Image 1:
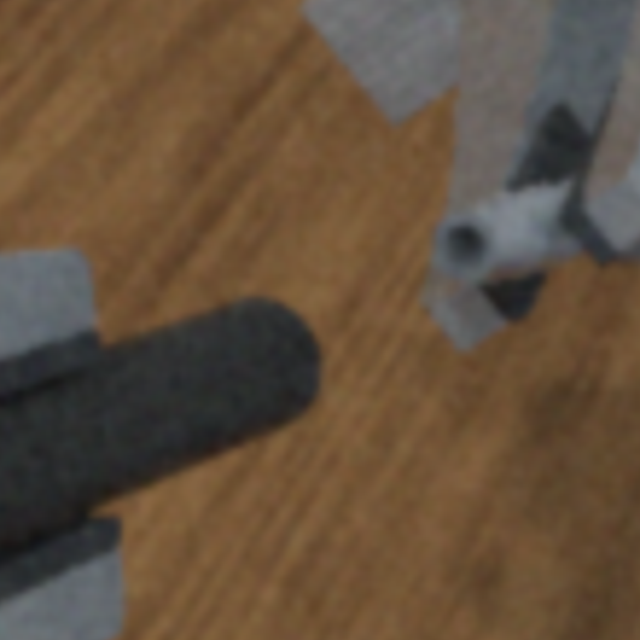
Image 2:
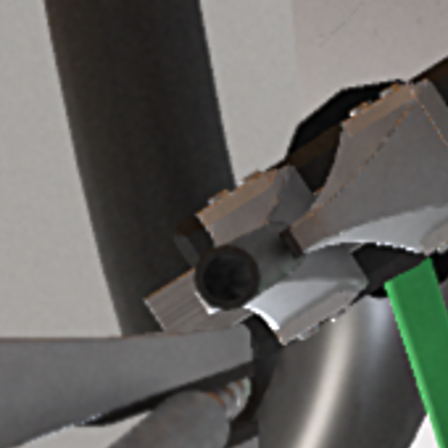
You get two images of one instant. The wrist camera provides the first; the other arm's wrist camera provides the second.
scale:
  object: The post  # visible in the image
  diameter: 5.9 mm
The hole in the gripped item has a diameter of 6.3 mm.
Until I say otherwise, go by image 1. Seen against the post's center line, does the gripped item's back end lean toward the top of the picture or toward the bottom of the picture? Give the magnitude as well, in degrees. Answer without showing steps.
2.5° down

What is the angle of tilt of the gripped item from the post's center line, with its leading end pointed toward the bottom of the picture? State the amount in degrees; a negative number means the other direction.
-2.5

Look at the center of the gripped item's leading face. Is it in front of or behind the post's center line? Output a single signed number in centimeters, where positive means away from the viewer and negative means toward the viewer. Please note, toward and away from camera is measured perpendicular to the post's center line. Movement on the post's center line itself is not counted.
1.4

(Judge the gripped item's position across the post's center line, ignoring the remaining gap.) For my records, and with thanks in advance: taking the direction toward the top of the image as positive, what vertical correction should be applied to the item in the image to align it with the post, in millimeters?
+4 mm

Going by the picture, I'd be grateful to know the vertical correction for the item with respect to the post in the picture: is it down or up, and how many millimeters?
Up, 4 mm
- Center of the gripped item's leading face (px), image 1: [260, 363]
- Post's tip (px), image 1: [465, 246]
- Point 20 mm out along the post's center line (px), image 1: [332, 278]
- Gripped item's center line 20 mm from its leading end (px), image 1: [107, 423]
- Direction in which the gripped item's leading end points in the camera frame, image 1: [0.20, -0.08, 0.98]
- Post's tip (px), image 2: [232, 387]
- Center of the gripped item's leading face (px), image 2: [226, 278]
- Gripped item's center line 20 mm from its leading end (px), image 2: [253, 263]
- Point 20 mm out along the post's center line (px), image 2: [254, 365]
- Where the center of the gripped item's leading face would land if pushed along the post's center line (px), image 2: [221, 281]
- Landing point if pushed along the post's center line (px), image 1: [291, 354]

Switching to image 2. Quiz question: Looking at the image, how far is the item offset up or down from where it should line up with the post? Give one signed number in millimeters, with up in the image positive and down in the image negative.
+14 mm

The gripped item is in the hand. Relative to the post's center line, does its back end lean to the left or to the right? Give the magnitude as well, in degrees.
2.1° right
